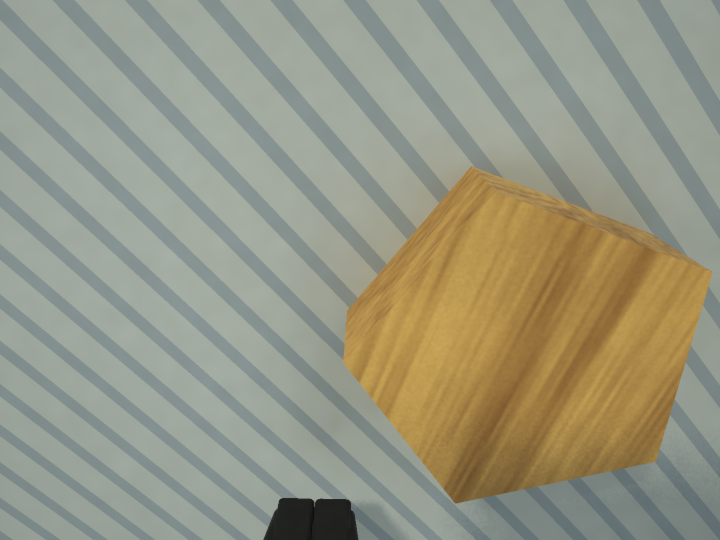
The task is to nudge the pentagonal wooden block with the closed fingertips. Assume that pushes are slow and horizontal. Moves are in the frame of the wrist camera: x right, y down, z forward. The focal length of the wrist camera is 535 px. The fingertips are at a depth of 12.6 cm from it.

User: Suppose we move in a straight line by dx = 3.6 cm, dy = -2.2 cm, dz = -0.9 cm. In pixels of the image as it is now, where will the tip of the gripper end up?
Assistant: (474, 434)

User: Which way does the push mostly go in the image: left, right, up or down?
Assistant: right

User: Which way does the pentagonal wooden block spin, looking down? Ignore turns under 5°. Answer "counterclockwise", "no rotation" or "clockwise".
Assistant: counterclockwise

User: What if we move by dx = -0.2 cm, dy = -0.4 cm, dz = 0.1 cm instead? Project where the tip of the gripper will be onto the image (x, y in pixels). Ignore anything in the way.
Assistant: (307, 494)

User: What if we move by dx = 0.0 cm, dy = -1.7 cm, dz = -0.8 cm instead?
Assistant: (312, 452)

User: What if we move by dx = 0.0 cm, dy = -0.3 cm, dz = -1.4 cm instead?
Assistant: (309, 530)

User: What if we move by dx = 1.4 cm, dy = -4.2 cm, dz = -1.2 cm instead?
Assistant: (377, 342)
